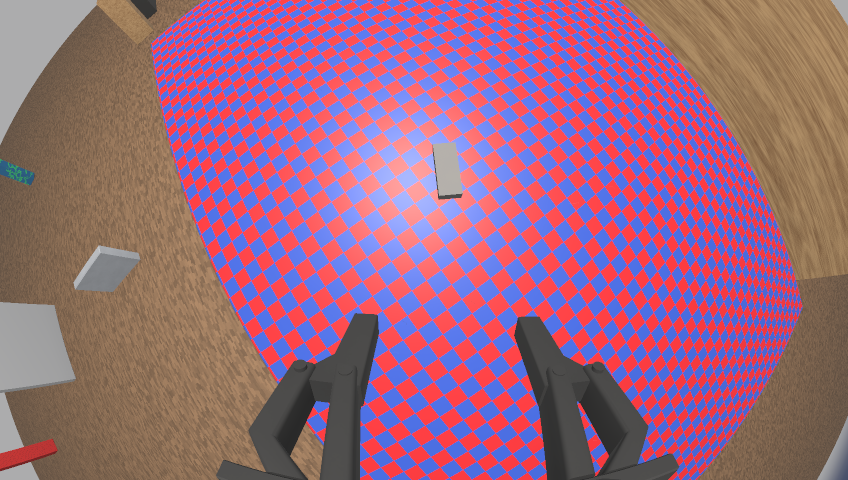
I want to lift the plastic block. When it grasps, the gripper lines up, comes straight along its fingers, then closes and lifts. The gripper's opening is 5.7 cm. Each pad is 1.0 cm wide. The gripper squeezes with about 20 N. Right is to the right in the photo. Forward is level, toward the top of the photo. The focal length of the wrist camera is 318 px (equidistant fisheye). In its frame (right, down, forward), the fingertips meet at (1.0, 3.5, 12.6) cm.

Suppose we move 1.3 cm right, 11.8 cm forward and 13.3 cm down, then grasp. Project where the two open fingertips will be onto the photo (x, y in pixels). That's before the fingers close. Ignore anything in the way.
(417, 170) and (482, 172)

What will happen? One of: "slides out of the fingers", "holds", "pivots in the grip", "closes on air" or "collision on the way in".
holds

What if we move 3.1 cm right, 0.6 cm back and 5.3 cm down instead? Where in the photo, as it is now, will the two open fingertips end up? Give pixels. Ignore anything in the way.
(445, 325) and (539, 324)

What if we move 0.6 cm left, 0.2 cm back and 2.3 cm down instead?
(373, 324) and (491, 326)

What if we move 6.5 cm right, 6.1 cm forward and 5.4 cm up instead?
(581, 125) and (704, 152)

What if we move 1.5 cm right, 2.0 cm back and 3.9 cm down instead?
(418, 354) and (522, 353)

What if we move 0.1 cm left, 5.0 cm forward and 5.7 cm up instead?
(347, 146) and (563, 156)

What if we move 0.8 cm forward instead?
(378, 305) and (515, 308)

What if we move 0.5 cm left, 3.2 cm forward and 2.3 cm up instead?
(354, 237) and (518, 241)
